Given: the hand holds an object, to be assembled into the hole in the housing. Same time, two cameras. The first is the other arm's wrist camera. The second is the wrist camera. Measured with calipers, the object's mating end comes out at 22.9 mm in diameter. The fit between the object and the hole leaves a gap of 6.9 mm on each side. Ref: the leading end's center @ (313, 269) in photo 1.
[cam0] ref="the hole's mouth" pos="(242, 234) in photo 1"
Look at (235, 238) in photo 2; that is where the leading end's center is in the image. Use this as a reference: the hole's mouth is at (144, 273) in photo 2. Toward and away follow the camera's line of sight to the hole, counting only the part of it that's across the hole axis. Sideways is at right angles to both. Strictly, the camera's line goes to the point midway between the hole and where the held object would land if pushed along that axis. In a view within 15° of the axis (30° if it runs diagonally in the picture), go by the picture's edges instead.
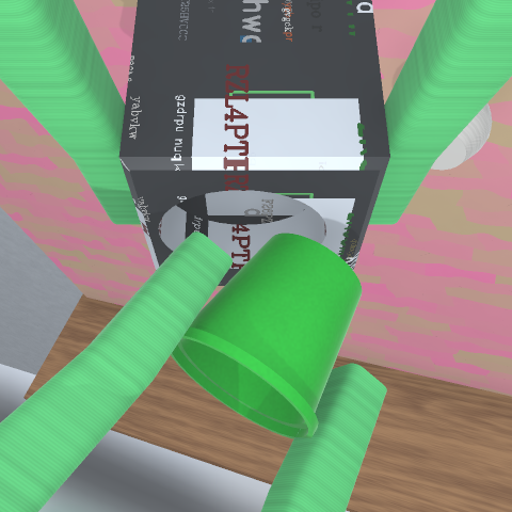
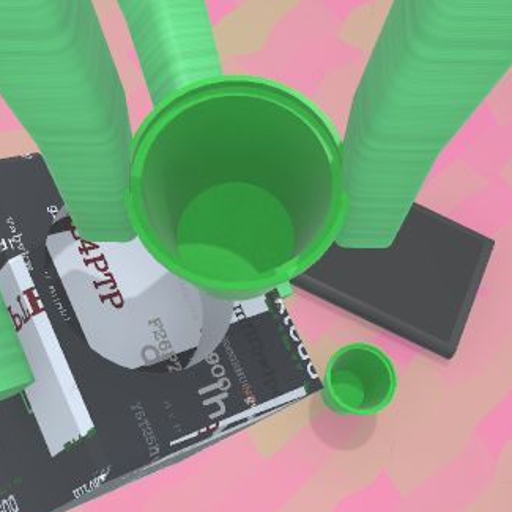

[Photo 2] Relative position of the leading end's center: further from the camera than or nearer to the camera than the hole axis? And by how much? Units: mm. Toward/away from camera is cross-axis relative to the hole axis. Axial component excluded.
Further, 14.1 mm
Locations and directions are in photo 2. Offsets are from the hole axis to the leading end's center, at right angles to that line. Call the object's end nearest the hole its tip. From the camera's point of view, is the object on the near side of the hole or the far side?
The far side.
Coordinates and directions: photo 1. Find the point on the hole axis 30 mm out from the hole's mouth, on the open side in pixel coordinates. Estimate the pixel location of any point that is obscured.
(241, 368)
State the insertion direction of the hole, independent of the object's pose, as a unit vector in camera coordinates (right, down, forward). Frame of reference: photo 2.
[-0.49, 0.39, 0.78]
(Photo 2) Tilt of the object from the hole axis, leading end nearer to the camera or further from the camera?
Further
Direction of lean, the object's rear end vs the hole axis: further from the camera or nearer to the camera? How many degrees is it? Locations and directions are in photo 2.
Nearer, 29°
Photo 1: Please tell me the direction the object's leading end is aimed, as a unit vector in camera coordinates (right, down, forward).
[0.53, -0.73, 0.44]
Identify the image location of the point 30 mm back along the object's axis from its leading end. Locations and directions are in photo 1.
(238, 385)
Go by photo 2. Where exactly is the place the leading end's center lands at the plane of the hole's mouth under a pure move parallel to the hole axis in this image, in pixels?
(212, 257)
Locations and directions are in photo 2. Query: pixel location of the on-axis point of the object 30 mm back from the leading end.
(236, 180)
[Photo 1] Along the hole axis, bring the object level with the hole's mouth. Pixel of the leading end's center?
(312, 235)
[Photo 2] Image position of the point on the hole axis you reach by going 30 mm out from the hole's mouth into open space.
(229, 196)
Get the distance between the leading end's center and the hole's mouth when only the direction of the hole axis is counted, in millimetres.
8.3 mm
